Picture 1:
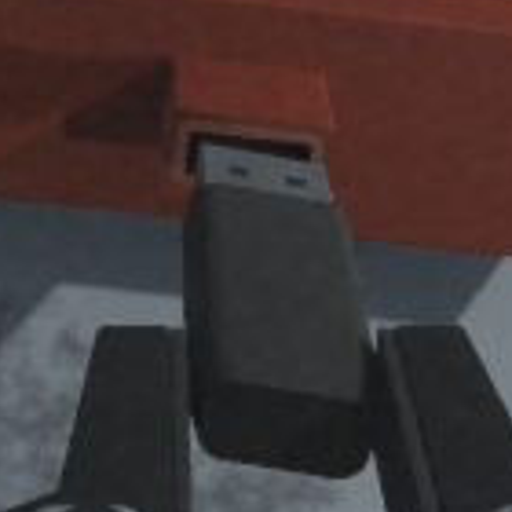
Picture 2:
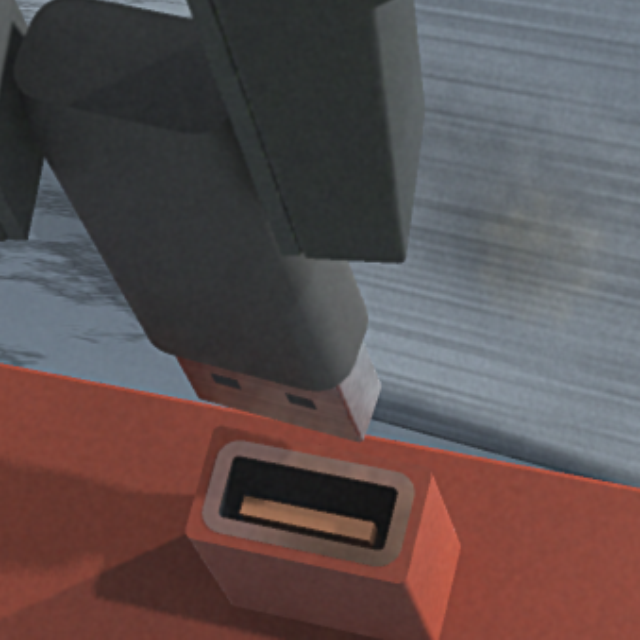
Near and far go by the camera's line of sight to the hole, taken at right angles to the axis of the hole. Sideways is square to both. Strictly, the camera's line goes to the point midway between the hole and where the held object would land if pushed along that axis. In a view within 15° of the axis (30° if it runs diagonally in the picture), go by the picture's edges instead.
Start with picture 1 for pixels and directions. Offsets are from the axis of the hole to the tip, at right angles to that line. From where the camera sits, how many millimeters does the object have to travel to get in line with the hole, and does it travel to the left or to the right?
0.9 mm, to the left
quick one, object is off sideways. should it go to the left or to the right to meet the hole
to the left
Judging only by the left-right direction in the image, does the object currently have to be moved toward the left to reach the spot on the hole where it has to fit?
Yes
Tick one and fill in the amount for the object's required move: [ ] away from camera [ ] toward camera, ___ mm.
Away from camera, 3.5 mm
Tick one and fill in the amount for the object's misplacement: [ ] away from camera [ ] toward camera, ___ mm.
Toward camera, 3.5 mm
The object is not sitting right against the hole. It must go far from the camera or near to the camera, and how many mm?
Far from the camera, by 3.5 mm.
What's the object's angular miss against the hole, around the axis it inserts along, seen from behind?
4 degrees clockwise
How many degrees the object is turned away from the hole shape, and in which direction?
4° clockwise
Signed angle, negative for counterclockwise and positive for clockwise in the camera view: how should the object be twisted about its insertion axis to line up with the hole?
-4°
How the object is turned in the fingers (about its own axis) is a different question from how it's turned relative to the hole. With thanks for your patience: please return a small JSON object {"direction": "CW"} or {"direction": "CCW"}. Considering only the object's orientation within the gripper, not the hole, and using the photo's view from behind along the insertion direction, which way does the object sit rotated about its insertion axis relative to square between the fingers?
{"direction": "CW"}
